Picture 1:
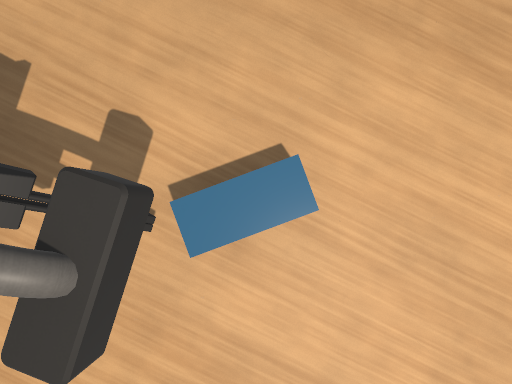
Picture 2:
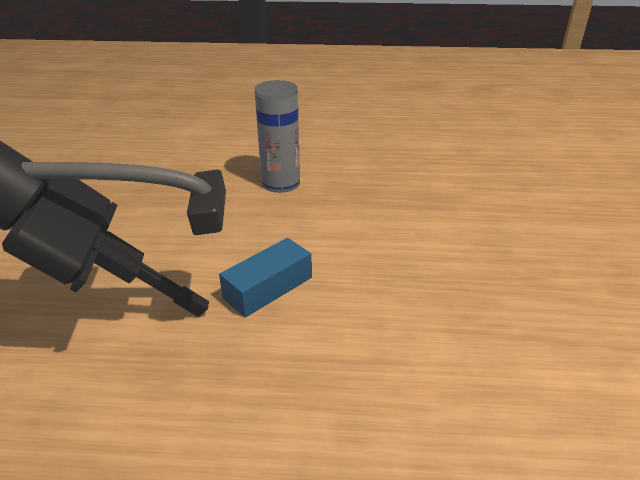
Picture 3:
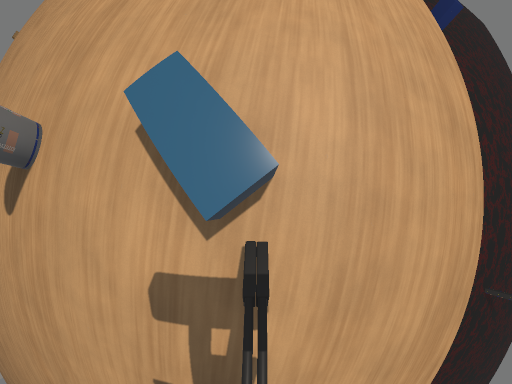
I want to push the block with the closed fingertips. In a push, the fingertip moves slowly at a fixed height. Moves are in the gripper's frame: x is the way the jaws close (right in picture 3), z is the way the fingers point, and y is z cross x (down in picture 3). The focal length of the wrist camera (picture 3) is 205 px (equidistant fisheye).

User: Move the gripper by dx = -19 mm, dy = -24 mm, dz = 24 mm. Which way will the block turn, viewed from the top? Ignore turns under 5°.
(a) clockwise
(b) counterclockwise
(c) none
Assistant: c

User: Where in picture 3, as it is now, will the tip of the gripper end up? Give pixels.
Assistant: [222, 186]

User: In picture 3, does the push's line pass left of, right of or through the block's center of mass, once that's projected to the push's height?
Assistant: Through it
